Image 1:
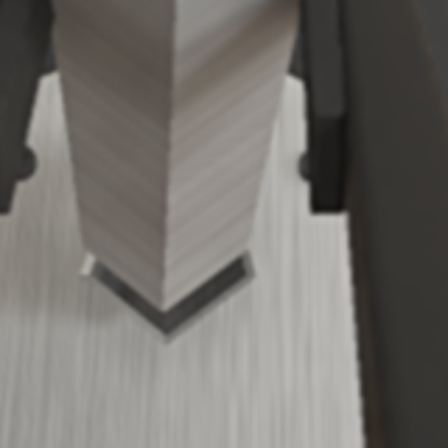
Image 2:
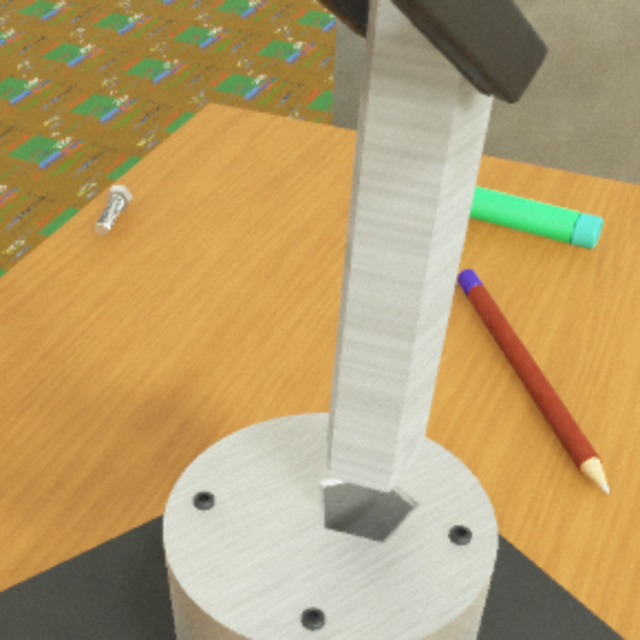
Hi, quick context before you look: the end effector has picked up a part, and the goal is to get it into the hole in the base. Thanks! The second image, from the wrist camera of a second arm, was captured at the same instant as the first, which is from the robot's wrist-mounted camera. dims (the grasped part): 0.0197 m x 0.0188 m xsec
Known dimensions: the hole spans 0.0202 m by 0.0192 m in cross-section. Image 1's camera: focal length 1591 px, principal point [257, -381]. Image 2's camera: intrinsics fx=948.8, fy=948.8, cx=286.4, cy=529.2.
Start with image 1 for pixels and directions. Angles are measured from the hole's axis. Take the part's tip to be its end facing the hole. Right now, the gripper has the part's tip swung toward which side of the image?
Left

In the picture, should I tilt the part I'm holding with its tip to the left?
No

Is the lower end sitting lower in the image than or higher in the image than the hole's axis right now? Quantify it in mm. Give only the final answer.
higher, 0.1 mm
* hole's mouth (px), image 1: [169, 245]
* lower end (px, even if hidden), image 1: [165, 223]
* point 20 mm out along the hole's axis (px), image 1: [163, 208]
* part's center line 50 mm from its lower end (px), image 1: [171, 94]
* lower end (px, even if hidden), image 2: [368, 461]
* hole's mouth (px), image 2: [364, 504]
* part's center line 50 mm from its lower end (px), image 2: [400, 242]
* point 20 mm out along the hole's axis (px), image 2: [370, 432]
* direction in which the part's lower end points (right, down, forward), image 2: [-0.04, 0.67, 0.74]
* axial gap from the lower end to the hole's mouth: 12.3 mm
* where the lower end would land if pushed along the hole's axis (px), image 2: [364, 503]
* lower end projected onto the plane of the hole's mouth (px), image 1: [169, 245]

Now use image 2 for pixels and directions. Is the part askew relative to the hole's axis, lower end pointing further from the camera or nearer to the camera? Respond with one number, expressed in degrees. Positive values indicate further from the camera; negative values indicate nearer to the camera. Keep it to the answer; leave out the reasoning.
1.3

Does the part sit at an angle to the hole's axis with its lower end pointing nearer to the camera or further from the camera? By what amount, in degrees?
further, 1.3°
